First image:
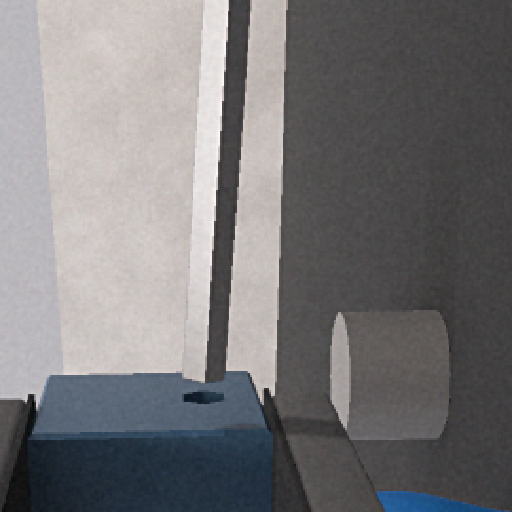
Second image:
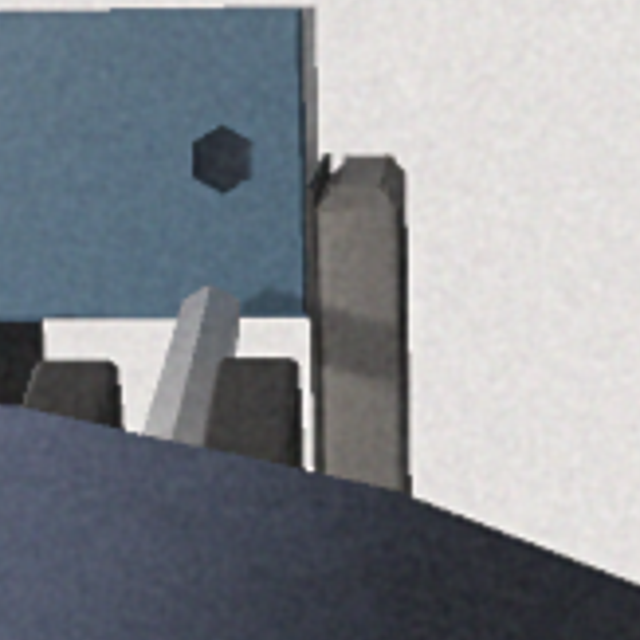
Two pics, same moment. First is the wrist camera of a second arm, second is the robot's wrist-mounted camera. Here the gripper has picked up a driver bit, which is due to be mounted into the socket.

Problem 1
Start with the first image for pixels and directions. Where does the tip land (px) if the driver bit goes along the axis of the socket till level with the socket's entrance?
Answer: (203, 428)
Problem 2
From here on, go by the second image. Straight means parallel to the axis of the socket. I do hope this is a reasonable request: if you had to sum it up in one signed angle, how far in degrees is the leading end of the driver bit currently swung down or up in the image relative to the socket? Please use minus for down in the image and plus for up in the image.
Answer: +2.9°
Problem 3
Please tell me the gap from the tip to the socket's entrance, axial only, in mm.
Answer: 5.2
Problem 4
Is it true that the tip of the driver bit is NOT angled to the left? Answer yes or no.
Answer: no
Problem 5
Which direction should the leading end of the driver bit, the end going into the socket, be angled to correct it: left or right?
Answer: right
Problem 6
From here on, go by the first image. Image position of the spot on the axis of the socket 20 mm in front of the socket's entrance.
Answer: (202, 209)
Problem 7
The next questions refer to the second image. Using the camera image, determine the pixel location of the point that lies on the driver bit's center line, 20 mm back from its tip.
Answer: (198, 370)
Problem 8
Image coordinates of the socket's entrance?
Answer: (222, 159)
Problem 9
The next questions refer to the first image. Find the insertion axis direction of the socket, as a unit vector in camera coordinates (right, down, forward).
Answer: [0.02, 0.95, 0.32]
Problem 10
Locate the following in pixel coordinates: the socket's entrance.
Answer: (203, 397)
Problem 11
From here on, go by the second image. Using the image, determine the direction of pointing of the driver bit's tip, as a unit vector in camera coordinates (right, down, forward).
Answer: [-0.03, -0.25, 0.97]
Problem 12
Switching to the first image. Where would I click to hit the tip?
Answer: (203, 377)
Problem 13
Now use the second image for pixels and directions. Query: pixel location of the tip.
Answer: (211, 314)
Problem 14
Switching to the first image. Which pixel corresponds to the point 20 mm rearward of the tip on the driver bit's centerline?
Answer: (216, 165)
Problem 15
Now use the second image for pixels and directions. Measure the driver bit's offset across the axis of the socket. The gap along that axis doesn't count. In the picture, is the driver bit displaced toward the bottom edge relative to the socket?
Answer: Yes
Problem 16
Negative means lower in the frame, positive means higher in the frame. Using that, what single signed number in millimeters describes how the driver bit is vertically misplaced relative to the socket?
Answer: -10.8 mm
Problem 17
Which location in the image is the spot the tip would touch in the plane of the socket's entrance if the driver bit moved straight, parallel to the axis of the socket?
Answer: (219, 305)
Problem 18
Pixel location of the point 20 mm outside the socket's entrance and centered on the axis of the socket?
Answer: (192, 178)
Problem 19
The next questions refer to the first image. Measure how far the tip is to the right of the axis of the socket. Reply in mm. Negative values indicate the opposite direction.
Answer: 0.0
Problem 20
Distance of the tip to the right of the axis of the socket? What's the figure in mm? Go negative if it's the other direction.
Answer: 0.0
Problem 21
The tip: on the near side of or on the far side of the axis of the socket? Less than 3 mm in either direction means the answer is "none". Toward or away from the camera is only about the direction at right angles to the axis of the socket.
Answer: Near side
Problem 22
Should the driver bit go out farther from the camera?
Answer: Yes
